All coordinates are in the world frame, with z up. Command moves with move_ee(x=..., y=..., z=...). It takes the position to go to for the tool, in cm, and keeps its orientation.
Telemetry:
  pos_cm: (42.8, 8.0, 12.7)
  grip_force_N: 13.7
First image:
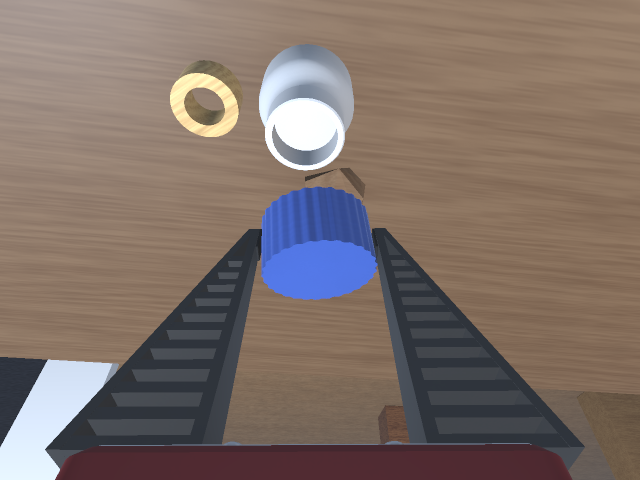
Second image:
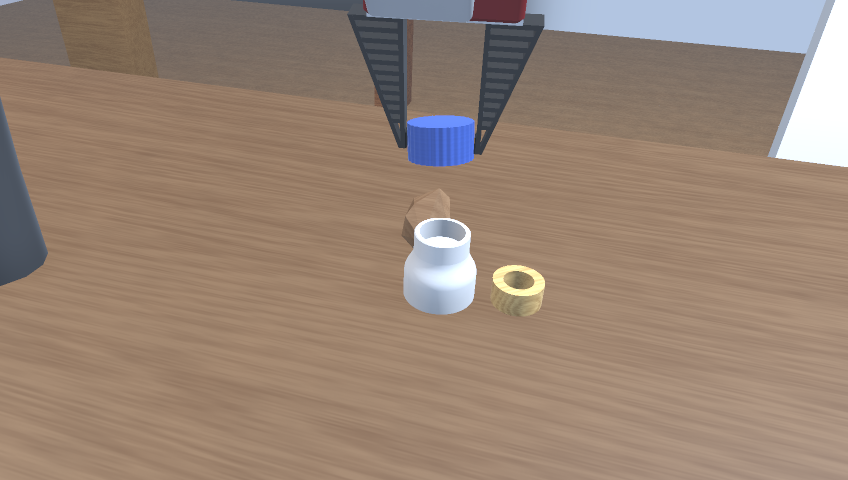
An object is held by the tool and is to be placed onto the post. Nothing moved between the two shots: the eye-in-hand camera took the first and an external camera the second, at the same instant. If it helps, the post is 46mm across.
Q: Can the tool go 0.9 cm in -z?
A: move_ee(x=42.8, y=8.0, z=11.8)
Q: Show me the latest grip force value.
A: 13.7 N
